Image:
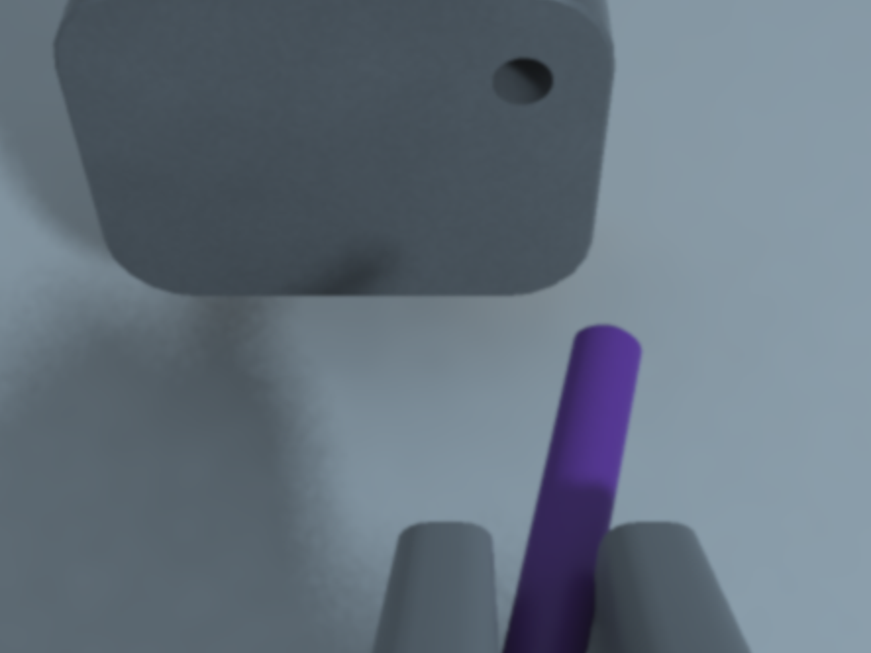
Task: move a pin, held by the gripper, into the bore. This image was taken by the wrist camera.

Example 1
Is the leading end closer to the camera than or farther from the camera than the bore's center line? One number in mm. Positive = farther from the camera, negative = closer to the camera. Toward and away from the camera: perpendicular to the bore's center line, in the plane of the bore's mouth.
-1
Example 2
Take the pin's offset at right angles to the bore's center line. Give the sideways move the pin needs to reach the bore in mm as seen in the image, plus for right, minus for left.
-5 mm
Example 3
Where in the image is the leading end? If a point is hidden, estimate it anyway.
[608, 342]
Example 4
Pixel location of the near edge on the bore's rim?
[520, 58]
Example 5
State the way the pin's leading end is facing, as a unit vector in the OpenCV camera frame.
[0.24, -0.72, 0.65]
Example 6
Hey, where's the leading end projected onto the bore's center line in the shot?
[540, 355]
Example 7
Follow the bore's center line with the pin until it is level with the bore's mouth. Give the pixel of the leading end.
[577, 69]
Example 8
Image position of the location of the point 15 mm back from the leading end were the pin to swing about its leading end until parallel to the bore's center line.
[627, 512]
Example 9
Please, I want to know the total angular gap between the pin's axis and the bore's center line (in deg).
14
